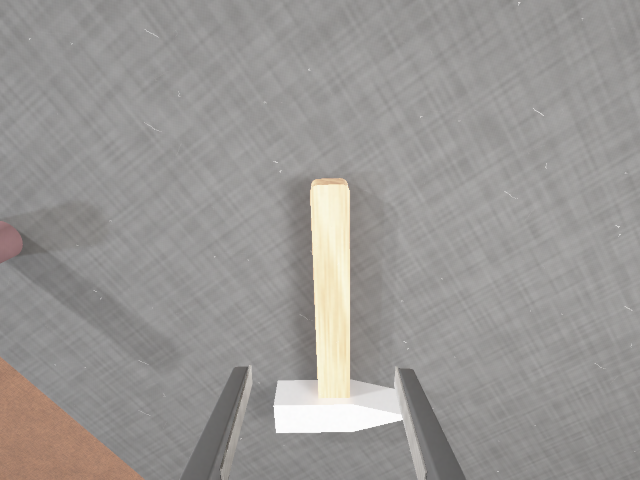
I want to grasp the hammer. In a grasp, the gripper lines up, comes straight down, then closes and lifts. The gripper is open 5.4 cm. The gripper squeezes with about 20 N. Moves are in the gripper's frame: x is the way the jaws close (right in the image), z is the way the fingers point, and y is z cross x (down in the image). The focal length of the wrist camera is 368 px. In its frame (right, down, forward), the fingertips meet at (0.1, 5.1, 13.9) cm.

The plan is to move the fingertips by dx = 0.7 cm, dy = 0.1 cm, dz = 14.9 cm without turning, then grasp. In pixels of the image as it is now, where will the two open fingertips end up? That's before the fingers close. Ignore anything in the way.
(296, 240) and (367, 241)

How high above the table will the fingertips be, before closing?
2.6 cm

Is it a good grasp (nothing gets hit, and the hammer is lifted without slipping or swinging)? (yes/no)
no

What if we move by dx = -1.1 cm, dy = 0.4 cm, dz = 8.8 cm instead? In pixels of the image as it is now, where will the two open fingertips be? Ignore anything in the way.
(261, 280) and (350, 281)

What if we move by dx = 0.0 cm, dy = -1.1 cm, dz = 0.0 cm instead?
(250, 349) and (397, 351)
